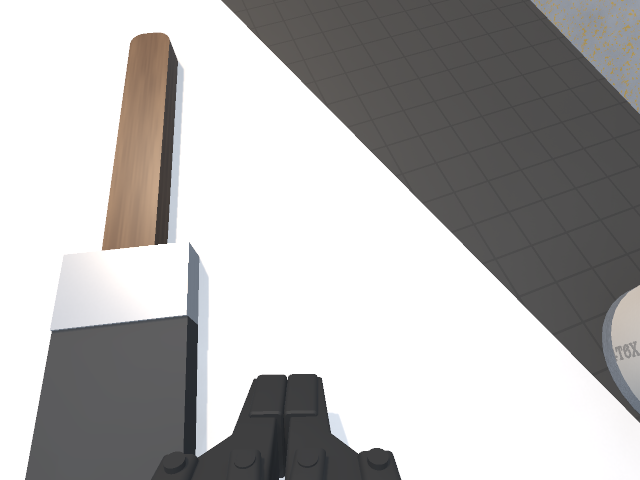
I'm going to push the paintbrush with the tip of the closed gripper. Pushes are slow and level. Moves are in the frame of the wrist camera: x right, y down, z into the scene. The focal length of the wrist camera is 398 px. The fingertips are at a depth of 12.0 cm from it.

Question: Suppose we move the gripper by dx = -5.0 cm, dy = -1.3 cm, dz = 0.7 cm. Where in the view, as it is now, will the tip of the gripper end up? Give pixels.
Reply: (132, 354)

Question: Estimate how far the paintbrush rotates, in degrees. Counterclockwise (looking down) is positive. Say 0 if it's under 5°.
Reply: -16
